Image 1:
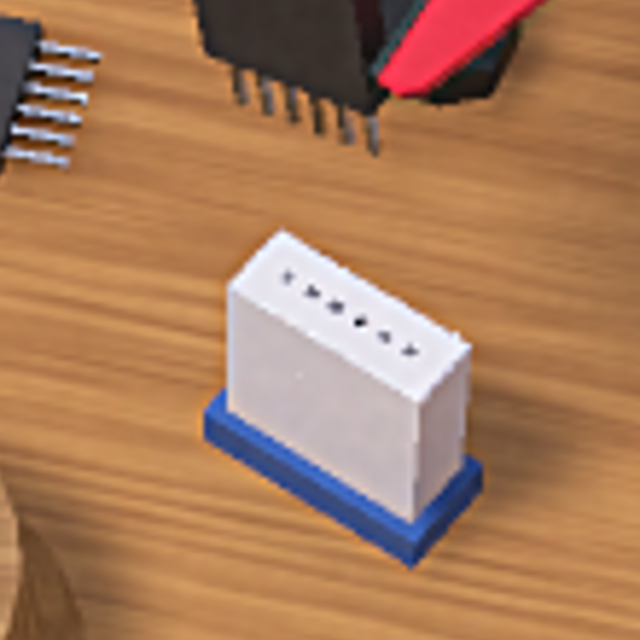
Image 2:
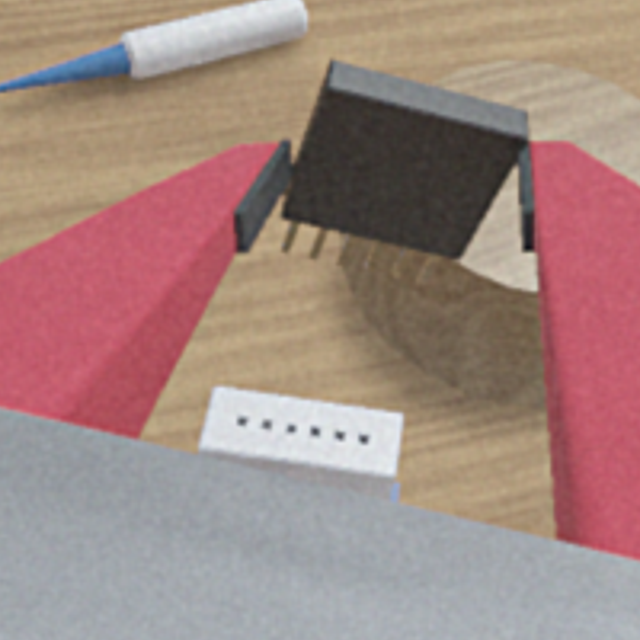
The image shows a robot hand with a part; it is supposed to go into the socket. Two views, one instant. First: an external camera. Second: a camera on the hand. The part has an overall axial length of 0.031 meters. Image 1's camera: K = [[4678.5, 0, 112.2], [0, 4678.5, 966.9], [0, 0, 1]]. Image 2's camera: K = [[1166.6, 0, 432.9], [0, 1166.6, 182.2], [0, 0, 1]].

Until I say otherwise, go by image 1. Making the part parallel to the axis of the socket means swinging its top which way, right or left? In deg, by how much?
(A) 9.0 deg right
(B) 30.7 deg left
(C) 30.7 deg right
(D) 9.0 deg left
A
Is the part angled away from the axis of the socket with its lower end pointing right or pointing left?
Right
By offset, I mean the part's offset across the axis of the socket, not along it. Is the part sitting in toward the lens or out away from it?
in
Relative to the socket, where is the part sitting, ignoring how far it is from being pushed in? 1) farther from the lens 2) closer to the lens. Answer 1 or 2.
2
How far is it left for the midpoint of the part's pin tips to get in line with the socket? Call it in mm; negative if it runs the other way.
-5.6
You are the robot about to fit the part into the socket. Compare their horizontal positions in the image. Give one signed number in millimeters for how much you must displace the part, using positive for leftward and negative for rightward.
-5.6 mm
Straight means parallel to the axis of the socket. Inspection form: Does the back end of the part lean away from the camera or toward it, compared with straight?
The back end leans 5.9° away from the camera.
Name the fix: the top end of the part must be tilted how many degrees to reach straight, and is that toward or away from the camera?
5.9 degrees toward the camera
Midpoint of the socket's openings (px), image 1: (349, 313)
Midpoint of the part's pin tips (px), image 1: (308, 127)
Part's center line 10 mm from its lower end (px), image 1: (296, 61)
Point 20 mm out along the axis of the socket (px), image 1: (355, 206)
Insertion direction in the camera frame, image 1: [0.01, 0.48, 0.88]
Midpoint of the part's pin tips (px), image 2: (354, 265)
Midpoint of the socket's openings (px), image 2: (303, 430)
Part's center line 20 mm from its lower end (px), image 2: (402, 162)
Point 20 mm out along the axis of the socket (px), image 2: (310, 353)
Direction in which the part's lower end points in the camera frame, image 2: [-0.31, 0.62, 0.72]
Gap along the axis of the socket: 34.8 mm
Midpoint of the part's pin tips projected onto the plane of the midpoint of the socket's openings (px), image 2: (335, 410)
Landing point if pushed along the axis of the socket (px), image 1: (301, 317)
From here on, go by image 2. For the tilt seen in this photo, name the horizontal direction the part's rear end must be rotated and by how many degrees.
Left, 10.7°
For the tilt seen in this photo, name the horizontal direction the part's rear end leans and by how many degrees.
Right, 10.7°
